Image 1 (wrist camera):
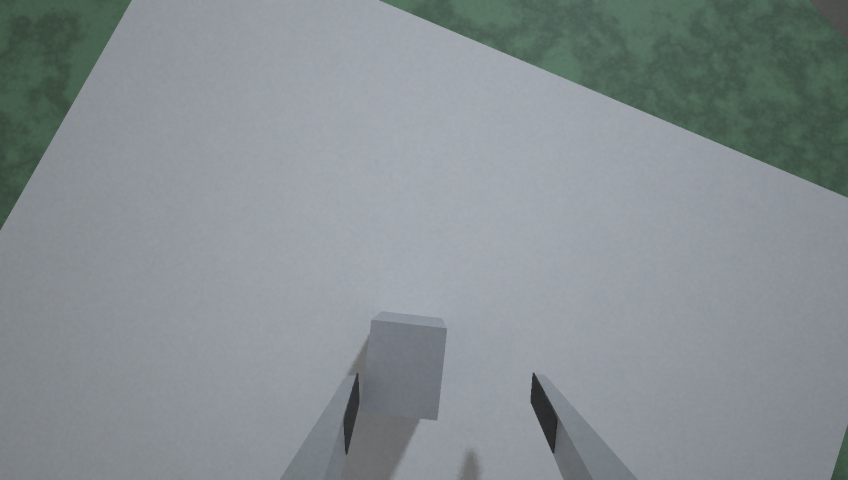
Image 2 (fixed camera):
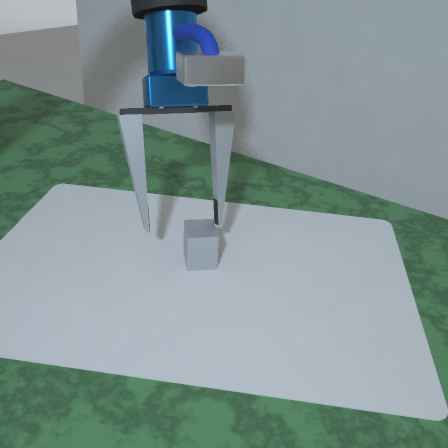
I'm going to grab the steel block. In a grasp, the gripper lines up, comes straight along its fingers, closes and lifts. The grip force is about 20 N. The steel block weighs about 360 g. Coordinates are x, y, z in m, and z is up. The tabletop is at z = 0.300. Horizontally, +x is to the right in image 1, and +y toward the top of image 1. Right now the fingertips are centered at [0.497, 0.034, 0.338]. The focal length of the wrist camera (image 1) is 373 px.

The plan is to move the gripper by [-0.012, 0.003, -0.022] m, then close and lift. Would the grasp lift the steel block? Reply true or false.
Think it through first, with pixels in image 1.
Open fingertips: [341, 367] and [492, 366]
Their height above the table: 0.016 m
Way in: clear.
The fingers overlap it by 0.028 m from their tips.
Width at the pads: 0.031 m
Once gripped, the pads press on it head-on.
Weight: about 360 g
Center of mass: [405, 358]
The pads can hold that.
Answer: true
